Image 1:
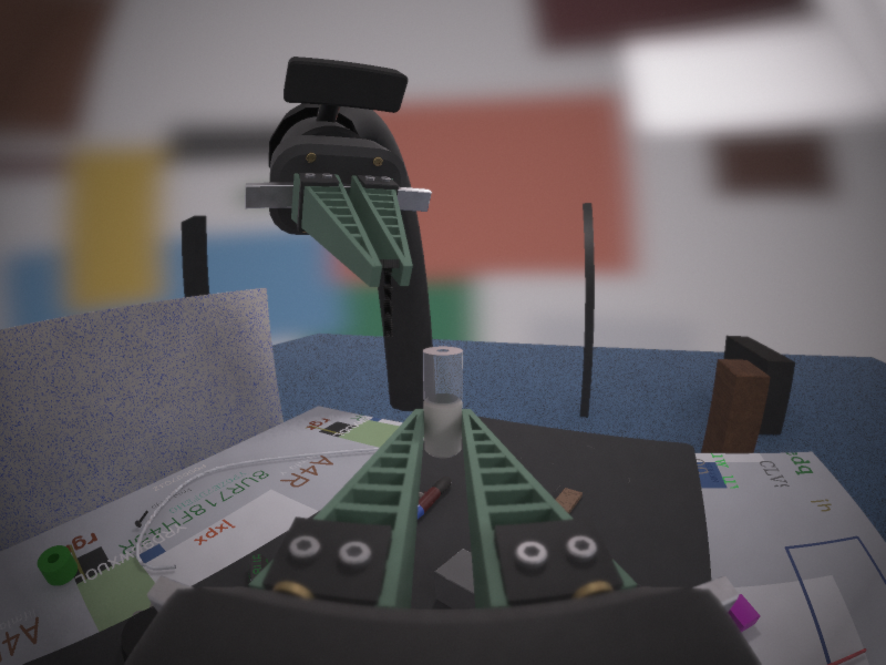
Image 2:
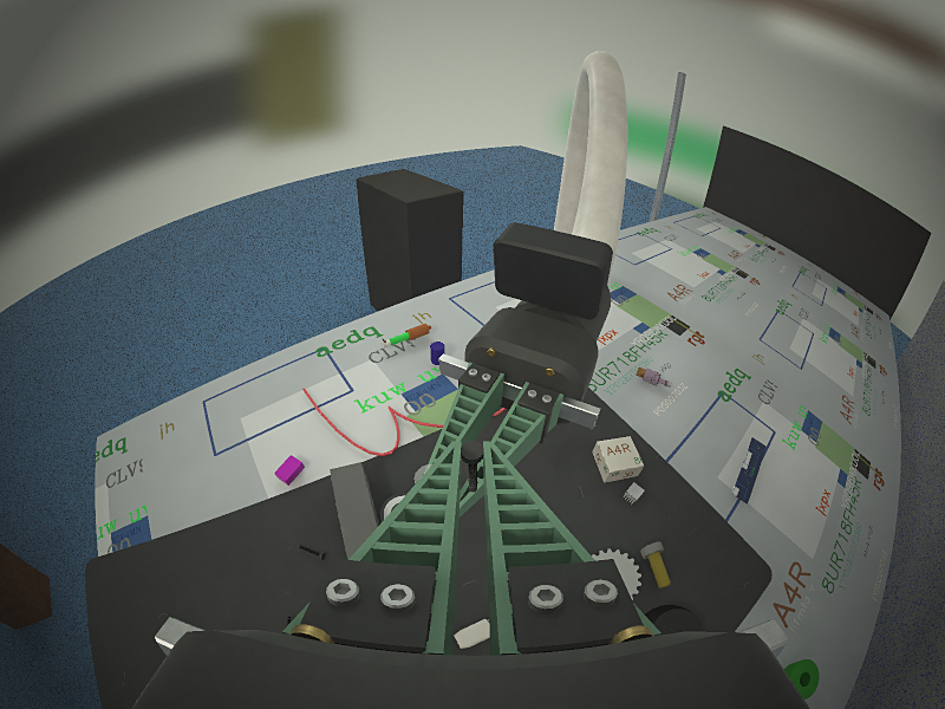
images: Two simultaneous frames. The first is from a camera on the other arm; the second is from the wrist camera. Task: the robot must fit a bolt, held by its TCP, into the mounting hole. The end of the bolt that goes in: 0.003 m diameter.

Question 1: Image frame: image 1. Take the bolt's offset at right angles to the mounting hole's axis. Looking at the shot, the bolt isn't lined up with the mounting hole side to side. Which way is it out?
Left
